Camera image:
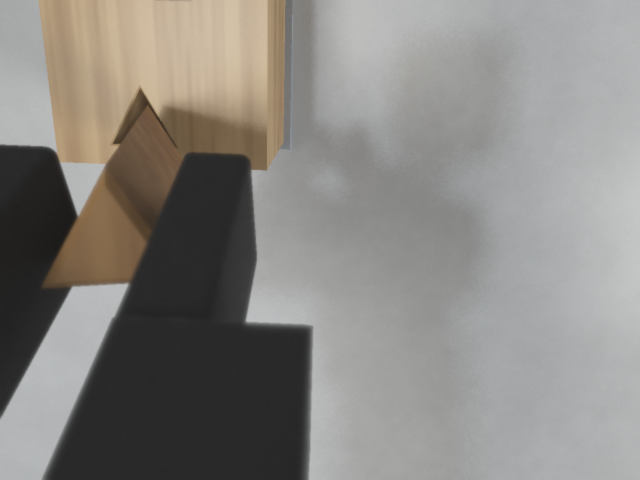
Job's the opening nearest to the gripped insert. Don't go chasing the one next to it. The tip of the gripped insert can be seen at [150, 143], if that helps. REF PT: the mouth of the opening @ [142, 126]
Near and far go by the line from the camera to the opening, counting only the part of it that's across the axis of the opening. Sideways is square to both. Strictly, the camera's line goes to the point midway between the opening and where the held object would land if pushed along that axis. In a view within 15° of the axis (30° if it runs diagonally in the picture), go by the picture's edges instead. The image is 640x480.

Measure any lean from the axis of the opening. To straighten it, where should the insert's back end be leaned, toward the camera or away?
It should be leaned away from the camera.
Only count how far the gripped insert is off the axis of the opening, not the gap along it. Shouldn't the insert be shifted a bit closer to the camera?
No
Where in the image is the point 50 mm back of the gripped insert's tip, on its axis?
[137, 179]
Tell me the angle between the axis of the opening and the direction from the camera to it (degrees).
20°
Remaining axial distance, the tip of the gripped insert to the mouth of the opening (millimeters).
8.3 mm
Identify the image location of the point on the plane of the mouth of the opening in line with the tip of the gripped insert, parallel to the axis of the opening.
[159, 139]
